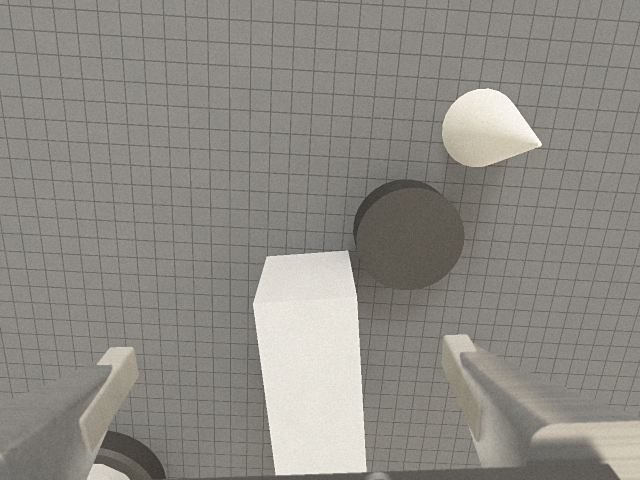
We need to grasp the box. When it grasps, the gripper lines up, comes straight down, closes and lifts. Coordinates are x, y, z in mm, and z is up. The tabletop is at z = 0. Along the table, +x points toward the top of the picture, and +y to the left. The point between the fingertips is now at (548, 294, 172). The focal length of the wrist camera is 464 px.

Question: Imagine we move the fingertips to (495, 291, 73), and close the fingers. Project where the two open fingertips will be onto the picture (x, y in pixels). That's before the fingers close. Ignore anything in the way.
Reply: (227, 341) and (388, 335)

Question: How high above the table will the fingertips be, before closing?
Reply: 73 mm

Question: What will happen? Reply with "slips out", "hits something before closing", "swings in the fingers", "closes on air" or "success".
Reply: closes on air
